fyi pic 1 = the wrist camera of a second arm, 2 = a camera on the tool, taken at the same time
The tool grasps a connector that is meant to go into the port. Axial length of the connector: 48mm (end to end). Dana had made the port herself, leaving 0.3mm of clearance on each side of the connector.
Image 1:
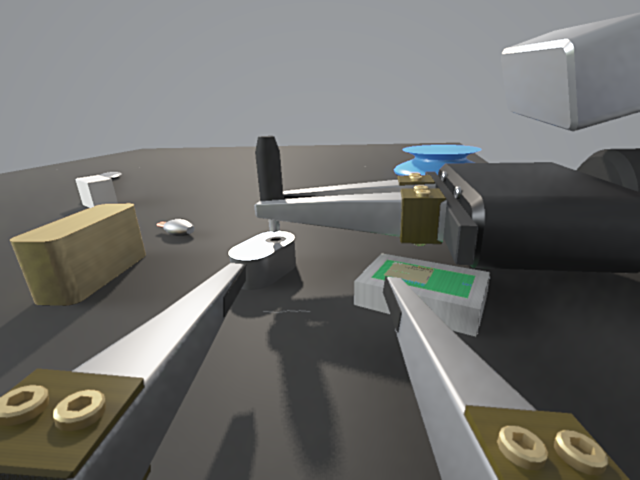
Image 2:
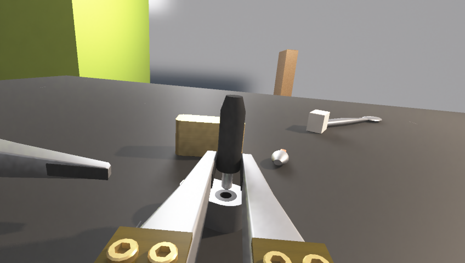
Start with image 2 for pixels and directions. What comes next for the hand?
It's lined up and straight, so guide it straight in.
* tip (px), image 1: x=275, y=231
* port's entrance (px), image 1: x=275, y=239
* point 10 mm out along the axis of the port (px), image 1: x=274, y=221
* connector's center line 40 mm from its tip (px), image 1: x=267, y=152
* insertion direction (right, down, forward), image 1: [0.04, 0.93, 0.36]
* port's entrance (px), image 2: x=225, y=195
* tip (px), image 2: x=226, y=187
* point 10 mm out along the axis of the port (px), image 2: x=227, y=178
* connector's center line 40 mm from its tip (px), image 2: x=233, y=112
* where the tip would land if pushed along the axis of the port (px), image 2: x=225, y=195
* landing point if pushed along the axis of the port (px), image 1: x=275, y=239
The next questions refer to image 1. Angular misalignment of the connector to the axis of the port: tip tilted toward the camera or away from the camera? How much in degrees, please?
0°
